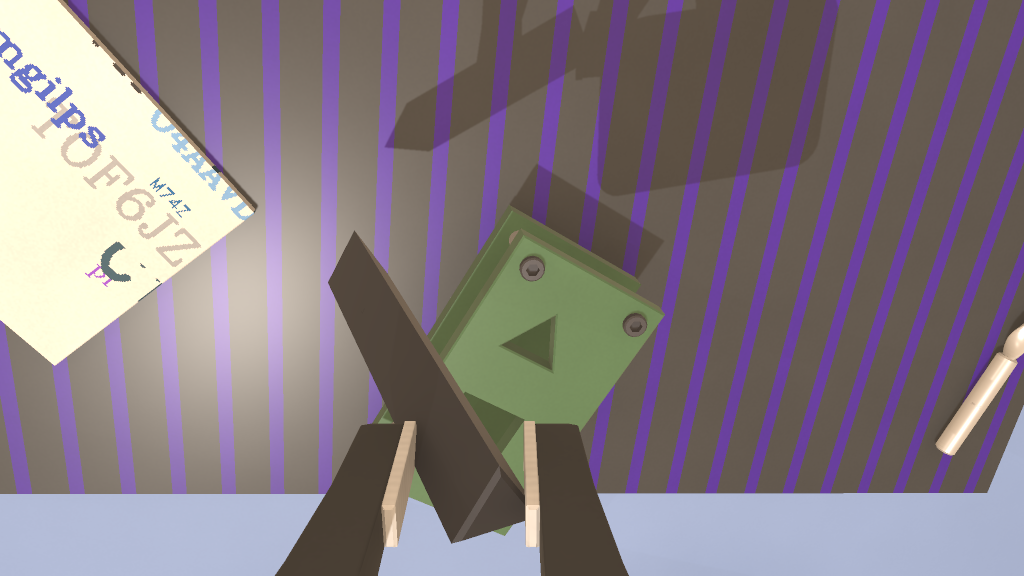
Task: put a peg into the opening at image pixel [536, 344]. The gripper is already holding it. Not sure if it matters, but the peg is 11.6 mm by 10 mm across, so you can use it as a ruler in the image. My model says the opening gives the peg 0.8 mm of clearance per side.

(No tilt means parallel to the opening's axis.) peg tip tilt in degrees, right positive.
-15.4
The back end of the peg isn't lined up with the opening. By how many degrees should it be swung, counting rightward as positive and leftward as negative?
-15.4°
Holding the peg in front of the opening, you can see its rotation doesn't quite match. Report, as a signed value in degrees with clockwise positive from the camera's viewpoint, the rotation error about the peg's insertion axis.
-31.9 degrees
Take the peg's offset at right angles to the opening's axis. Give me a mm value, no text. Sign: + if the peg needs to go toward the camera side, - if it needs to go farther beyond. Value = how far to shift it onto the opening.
-32
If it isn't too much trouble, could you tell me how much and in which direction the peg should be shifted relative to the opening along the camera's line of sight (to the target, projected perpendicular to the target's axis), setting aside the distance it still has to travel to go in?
32 mm away from the camera
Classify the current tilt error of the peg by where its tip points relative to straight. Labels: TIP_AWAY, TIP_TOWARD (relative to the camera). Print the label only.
TIP_TOWARD
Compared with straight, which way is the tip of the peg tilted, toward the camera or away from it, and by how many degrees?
Toward the camera, 8.9°
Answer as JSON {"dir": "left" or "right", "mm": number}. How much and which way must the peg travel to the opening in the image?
{"dir": "right", "mm": 34}
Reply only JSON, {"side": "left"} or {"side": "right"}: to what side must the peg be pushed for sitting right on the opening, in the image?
{"side": "right"}
